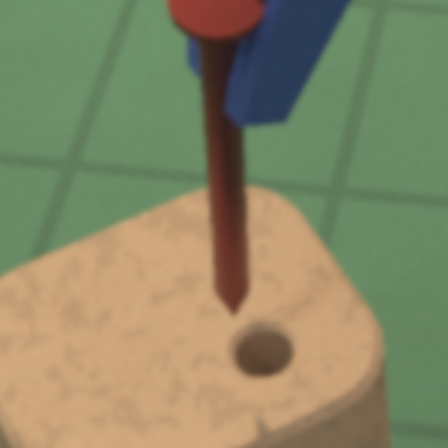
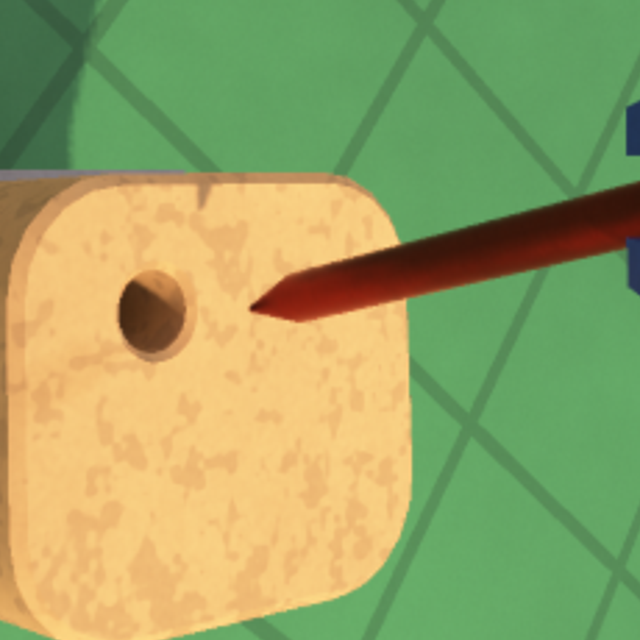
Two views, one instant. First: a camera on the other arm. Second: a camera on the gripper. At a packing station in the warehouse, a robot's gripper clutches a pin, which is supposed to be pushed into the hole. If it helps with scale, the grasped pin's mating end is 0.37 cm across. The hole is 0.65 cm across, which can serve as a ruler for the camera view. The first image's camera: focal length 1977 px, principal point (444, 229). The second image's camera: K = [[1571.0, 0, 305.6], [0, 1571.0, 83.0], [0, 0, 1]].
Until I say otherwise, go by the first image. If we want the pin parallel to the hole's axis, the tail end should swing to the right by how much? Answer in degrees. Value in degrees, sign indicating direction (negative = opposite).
-3
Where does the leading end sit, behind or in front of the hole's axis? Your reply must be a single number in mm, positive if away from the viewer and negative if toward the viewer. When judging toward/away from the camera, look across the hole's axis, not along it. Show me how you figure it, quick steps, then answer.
The first image: leading end at (233, 314), hole at (263, 349)
The second image: leading end at (251, 308), hole at (157, 311)
Let g be the gap along the axis, d the offset away from the first image's camera, and s the offset to the right in the first image
s ≈ -2.5 mm
In the first image it looks 4.2 mm out along the axis: 0.61 g + 0.79 d + 0.01 s = 4.2
In the second image it looks -0.6 mm across the axis (down is positive): 0.97 d - 0.24 s = -0.6
Solving: g = 8.5 mm, d = -1.2 mm
Answer: -1.2
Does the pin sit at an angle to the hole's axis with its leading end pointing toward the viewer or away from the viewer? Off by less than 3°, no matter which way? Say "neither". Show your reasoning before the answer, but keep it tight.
If it were straight, the pin would be seen about 39° from end-on
It's seen about 29° from end-on
Its tail end leans 39 - 29 = 10° toward the viewer, so its leading end points away from the viewer
Answer: Away
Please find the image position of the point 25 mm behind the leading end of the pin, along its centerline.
(226, 183)
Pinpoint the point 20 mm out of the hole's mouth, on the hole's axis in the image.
(245, 229)
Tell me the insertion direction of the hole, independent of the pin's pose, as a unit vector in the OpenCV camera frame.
[0.02, 0.65, 0.76]
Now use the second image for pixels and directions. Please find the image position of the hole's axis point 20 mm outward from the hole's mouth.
(325, 320)
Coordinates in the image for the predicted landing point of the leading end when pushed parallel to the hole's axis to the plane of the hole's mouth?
(185, 305)
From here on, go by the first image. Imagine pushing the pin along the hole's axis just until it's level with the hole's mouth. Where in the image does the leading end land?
(241, 362)
